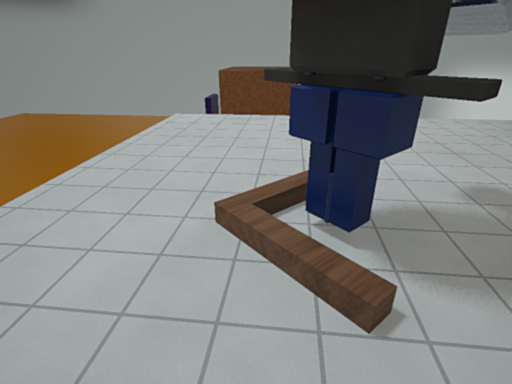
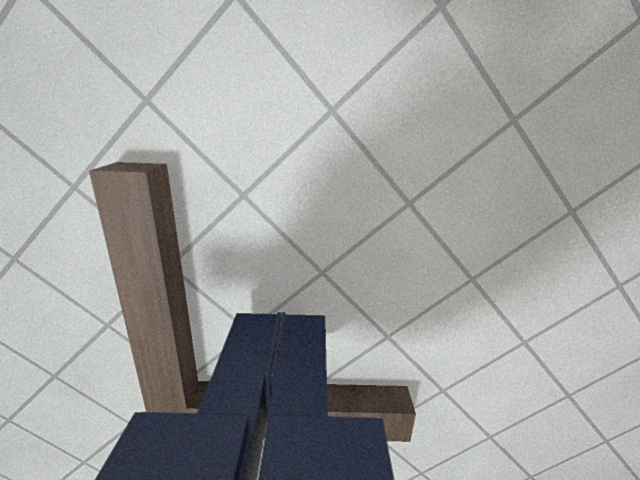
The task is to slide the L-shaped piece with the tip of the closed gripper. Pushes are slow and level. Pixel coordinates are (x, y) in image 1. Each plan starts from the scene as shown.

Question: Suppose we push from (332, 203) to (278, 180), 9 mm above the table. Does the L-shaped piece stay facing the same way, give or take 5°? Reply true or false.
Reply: false

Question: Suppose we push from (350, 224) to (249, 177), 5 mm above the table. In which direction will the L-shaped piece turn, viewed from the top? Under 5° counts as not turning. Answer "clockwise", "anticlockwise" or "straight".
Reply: anticlockwise

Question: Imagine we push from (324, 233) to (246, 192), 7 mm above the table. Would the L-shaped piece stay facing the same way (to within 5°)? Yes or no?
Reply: Yes

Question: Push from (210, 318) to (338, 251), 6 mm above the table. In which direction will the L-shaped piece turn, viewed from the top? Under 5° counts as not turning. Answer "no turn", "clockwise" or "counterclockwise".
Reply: counterclockwise

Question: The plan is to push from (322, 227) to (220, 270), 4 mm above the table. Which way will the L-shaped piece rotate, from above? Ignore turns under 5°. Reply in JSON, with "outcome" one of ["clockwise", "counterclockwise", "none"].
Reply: {"outcome": "clockwise"}

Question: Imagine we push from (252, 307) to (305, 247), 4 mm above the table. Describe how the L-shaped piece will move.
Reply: It slides, and turns counterclockwise by about 5° (seen from above).

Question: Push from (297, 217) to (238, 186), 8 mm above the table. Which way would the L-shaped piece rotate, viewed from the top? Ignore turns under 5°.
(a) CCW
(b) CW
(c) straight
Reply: c

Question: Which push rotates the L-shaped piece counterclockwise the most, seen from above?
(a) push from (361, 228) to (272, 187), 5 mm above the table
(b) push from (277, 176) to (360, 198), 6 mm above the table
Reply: (a)
